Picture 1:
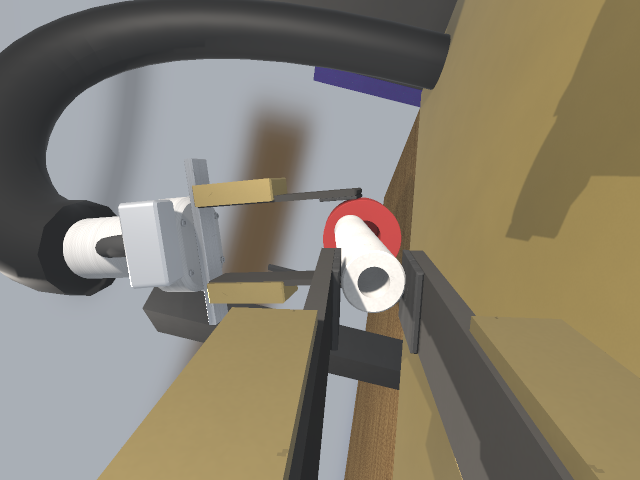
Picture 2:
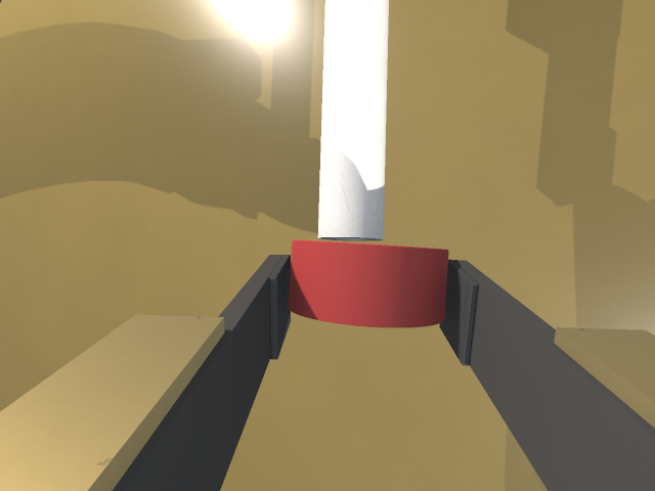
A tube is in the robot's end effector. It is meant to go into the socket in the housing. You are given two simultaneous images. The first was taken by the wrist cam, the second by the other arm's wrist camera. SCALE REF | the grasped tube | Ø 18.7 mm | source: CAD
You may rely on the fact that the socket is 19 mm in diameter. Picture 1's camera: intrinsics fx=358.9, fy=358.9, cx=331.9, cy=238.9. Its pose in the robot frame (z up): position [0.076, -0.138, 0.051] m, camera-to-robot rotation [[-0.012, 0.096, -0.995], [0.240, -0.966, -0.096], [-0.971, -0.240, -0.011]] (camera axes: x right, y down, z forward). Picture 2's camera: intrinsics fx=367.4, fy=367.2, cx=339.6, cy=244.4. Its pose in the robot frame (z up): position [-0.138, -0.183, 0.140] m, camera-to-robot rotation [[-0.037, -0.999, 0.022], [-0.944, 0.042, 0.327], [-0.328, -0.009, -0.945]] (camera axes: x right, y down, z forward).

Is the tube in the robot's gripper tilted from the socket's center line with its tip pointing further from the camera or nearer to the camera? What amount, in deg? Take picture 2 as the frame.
nearer, 2 deg

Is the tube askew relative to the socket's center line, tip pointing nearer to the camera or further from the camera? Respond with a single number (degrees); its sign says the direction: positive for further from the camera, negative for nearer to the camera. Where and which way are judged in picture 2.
-2

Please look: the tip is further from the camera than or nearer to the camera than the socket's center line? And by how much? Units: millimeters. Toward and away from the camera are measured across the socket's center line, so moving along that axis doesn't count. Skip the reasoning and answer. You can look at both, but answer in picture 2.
nearer, 8.3 mm

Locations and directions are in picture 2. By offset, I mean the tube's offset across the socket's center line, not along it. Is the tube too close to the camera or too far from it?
Too close

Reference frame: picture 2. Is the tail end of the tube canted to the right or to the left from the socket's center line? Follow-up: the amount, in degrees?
left, 2 deg
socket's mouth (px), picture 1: [364, 236]
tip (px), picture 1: [350, 230]
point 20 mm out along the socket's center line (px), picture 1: [367, 243]
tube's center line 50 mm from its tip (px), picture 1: [357, 245]
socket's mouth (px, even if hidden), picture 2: [363, 244]
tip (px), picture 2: [350, 239]
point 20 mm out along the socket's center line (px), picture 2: [367, 179]
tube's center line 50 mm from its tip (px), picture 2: [355, 68]
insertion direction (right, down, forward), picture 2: [-0.06, 1.00, 0.00]
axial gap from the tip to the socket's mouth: 1.2 mm
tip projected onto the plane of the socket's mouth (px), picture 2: [350, 243]
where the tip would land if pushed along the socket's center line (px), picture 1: [350, 230]
